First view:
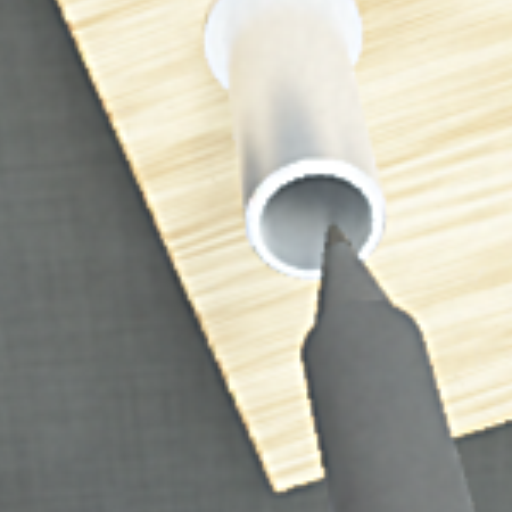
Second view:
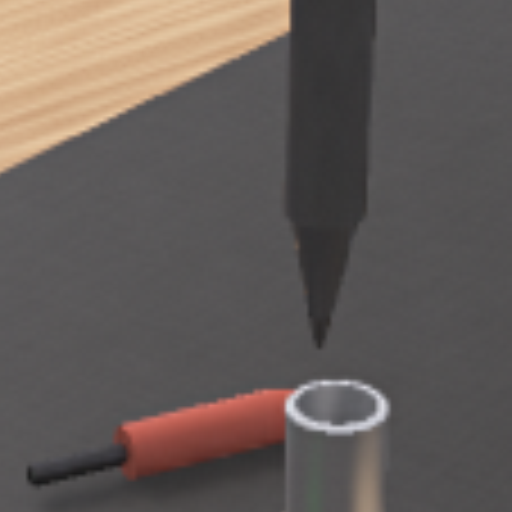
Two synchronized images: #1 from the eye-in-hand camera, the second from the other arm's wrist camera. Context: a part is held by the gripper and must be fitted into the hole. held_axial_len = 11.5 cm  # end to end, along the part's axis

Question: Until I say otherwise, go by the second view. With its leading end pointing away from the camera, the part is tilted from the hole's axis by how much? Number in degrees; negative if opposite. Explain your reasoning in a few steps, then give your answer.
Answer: If it were straight, the part would be seen about 62° from end-on
It's seen about 63° from end-on
Its tail end leans 63 - 62 = 1° away from the camera, so its leading end points towards the camera
=> -1

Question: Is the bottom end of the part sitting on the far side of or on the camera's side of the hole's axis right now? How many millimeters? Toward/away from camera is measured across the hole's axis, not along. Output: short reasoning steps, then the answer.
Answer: The second view: leading end at [319, 346], hole at [336, 404]
The first view: leading end at [333, 228], hole at [316, 222]
Let g be the gap along the axis, d the offset away from the second view's camera, and s the offset to the right in the second view
s ≈ -2.5 mm
In the second view it looks 7.7 mm out along the axis: 0.87 g + 0.49 d = 7.7
In the first view it looks 1.4 mm across the axis (right is positive): 0.89 d + 0.46 s = 1.4
Solving: g = 7.2 mm, d = 2.9 mm
=> 2.9 mm to the far side

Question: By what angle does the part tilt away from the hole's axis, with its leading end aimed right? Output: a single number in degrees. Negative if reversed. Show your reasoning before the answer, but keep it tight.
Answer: Leading end at [319, 346]
30 mm back along its center line: [327, 139]
If it were straight, that would be at [323, 141]
The difference has a component of 4.6 px right
At about 7.76 px/mm, that's 4.6 / 7.76 = 0.6 mm
Its tail end leans asin(0.6 / 30) = 1° that way, so its leading end points left
=> -1

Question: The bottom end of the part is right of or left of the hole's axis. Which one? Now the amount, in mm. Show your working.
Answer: Leading end at [319, 346], hole at [336, 404]
Gap along the axis ≈ 7.2 mm
Pushed straight in, it lands at [318, 393]
Its miss has a component of 18.7 px left
Scale that way ≈ 7.38 px/mm
Offset = 18.7 / 7.38 = 2.5 mm
=> 2.5 mm left
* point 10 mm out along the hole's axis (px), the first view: [326, 279]
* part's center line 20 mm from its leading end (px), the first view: [363, 353]
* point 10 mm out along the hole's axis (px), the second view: [338, 338]
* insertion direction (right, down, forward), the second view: [0.02, 0.89, 0.45]
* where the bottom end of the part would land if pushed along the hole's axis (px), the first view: [325, 189]

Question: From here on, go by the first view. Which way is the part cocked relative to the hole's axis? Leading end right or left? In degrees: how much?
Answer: 2° left

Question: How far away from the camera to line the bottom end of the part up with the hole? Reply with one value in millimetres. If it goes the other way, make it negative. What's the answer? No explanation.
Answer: 3.6

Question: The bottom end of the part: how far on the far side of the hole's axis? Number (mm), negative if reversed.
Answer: -3.6
